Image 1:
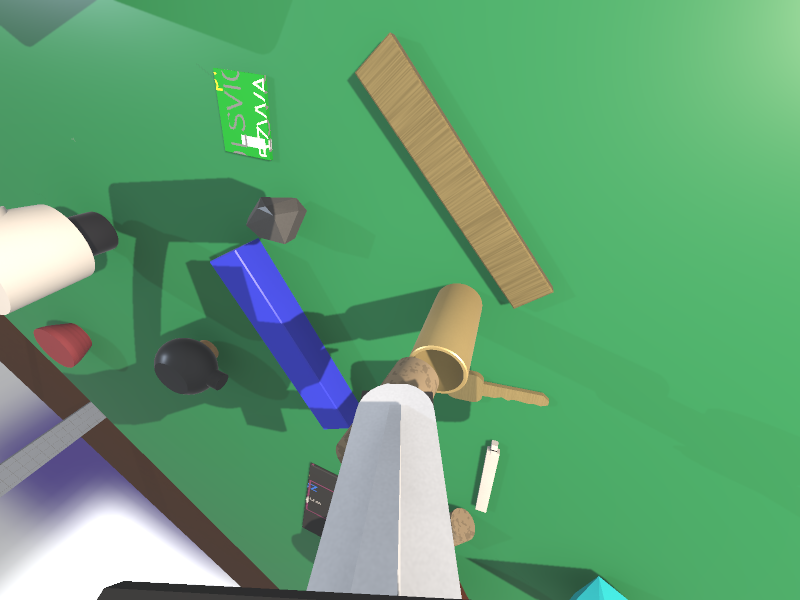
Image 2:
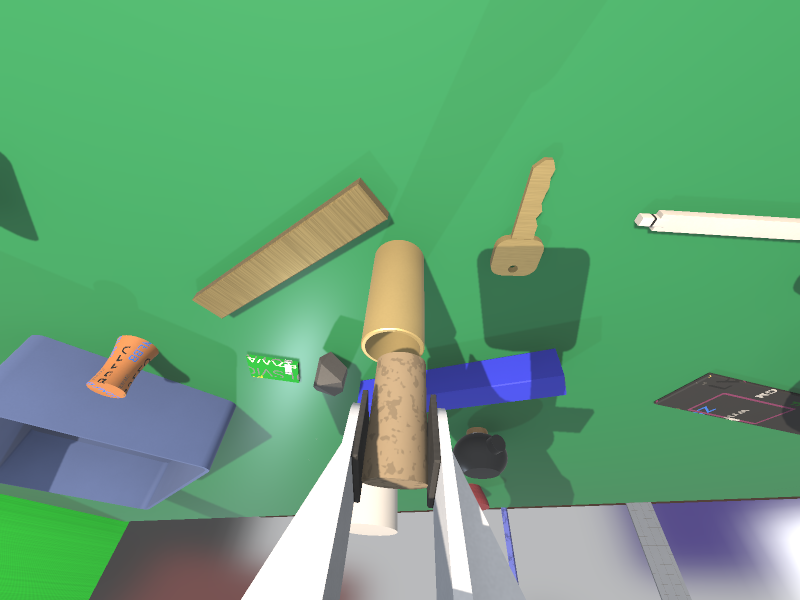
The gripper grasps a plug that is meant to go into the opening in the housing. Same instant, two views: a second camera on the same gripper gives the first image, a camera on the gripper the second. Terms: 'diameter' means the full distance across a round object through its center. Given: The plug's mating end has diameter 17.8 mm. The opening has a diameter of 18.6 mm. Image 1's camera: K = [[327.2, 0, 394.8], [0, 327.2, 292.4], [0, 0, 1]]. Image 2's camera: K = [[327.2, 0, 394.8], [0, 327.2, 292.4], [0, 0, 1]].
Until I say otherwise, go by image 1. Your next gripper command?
Tilt the plug's tail end 6 degrees to the right, pivoting on its tip. Shift the plug 6 mm to the right and 5 mm nearer to the camera. Then push it straight in.
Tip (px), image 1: [416, 376]
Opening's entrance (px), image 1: [436, 371]
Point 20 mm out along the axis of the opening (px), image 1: [421, 416]
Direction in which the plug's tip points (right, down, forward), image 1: [0.42, -0.45, 0.78]
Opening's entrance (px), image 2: [392, 348]
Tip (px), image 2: [401, 363]
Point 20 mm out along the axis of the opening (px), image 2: [388, 405]
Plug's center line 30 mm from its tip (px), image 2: [395, 457]
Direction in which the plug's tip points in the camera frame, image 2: [0.07, -0.78, 0.62]
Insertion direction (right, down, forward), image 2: [0.06, -0.71, 0.70]
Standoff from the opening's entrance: 1 mm
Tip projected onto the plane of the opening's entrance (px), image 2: [401, 360]
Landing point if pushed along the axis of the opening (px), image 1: [417, 374]

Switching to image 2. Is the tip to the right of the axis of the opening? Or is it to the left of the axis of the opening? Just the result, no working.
Right

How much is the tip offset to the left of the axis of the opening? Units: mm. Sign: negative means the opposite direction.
-3

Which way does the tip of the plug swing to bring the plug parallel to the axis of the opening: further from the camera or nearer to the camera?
Further

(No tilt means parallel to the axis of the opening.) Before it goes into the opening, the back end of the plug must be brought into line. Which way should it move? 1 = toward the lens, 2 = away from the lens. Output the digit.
1
